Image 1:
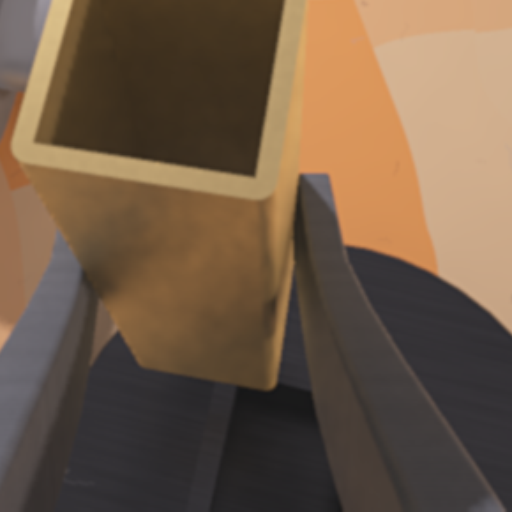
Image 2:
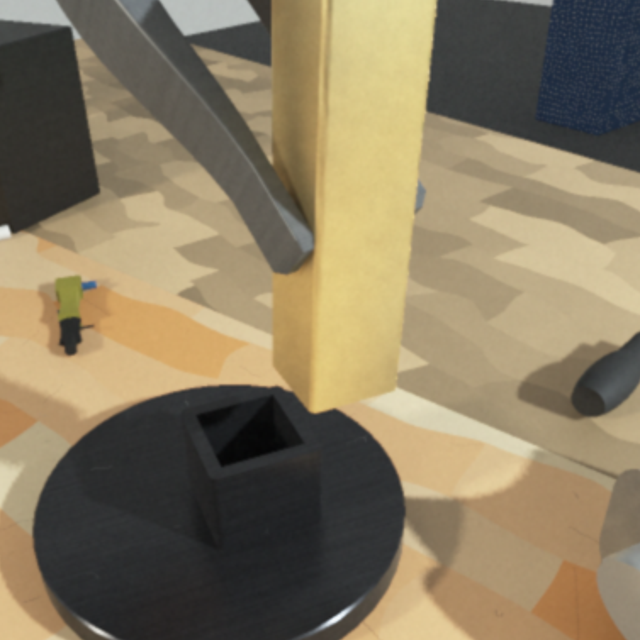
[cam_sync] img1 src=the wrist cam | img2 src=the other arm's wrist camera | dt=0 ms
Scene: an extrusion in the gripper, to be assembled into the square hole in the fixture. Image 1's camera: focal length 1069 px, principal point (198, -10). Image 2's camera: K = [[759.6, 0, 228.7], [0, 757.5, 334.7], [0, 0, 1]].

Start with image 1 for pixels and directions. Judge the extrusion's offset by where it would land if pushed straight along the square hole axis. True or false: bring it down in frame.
True
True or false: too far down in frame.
False
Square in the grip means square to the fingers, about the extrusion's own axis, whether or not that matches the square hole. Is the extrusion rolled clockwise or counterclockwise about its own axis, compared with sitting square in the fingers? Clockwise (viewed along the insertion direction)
Clockwise
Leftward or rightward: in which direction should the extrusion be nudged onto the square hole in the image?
Rightward
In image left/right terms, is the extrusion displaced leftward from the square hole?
Yes
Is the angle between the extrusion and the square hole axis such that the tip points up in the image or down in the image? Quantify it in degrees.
0 degrees
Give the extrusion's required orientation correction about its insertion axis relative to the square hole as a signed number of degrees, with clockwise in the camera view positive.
3°
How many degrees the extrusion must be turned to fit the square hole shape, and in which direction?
3° clockwise
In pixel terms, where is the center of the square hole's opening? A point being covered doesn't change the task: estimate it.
(289, 456)
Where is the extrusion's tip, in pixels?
(216, 307)
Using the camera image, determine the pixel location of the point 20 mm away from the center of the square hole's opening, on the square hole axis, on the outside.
(297, 442)
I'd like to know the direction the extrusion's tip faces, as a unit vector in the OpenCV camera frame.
[0.06, 0.49, 0.87]
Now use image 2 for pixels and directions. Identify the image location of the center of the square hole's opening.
(248, 428)
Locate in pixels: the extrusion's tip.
(332, 376)
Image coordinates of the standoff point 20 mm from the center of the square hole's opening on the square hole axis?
(243, 360)
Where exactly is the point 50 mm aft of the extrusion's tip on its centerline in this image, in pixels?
(343, 145)
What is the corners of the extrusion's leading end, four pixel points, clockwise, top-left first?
(269, 362), (350, 342), (398, 389), (311, 414)
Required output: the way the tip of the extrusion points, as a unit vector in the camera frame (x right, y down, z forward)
[0.03, 0.85, 0.53]
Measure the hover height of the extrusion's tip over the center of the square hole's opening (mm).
21 mm
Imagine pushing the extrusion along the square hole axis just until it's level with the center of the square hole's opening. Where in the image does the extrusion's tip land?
(332, 450)
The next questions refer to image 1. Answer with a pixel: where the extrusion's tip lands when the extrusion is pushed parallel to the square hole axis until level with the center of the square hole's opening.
(217, 336)
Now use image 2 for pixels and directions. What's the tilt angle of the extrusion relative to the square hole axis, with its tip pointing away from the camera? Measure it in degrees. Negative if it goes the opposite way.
-1
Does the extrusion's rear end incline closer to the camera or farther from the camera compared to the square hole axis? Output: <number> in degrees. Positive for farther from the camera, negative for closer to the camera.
1
